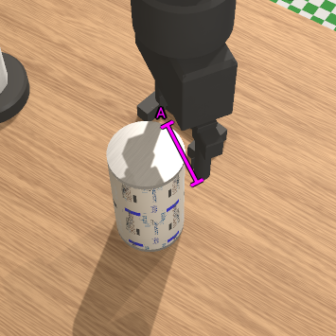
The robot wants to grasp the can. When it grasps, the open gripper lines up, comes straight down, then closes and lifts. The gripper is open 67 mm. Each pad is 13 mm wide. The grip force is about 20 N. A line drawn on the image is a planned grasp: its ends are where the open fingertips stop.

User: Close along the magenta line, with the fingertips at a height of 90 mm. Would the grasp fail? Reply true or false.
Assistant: true
